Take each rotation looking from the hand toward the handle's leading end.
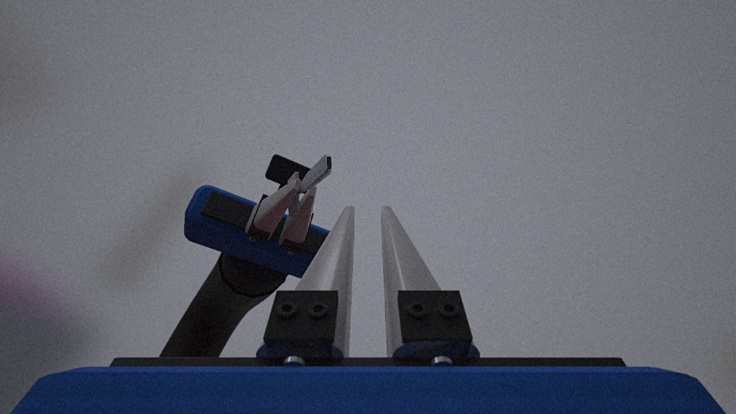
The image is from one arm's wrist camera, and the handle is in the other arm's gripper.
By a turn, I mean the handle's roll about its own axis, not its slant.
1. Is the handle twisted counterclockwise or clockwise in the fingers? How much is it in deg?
23° clockwise
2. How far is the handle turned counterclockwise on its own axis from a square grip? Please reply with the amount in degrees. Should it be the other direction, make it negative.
-23
